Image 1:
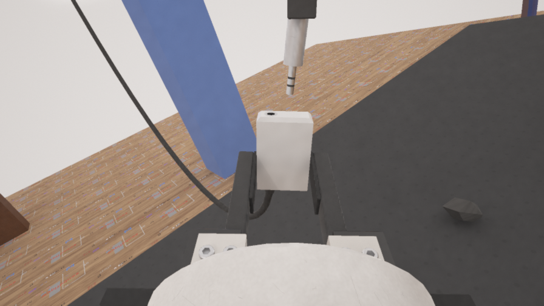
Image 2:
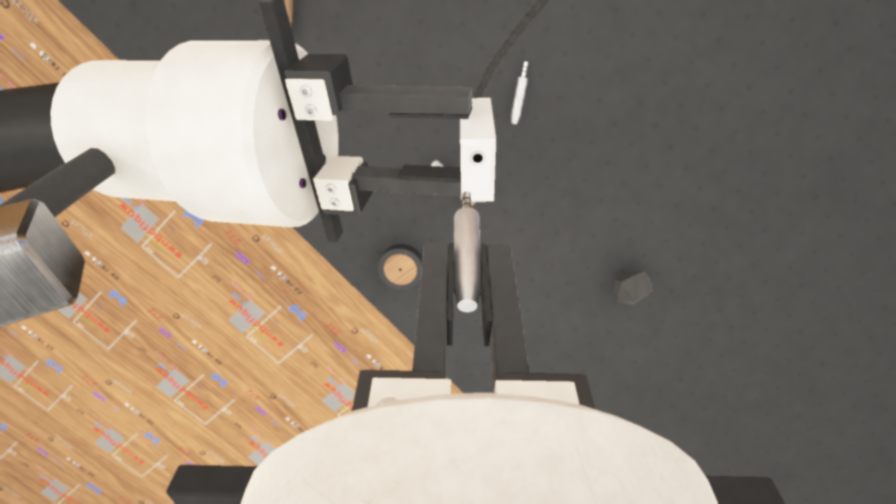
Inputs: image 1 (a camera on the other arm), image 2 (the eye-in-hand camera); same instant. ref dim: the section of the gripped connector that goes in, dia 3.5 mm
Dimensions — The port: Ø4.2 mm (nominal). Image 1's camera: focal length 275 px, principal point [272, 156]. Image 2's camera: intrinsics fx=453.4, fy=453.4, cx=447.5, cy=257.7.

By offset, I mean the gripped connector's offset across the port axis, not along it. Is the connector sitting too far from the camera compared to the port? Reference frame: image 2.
Yes
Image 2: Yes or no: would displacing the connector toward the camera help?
Yes
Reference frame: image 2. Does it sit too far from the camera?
Yes.
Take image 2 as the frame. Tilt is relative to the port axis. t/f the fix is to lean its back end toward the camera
true
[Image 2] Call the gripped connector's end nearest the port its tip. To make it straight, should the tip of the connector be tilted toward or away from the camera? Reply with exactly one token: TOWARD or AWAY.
AWAY
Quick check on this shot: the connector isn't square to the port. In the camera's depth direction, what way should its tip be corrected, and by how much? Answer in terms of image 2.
Away from the camera, 3.7°
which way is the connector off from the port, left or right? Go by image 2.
left
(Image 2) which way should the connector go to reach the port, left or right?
right
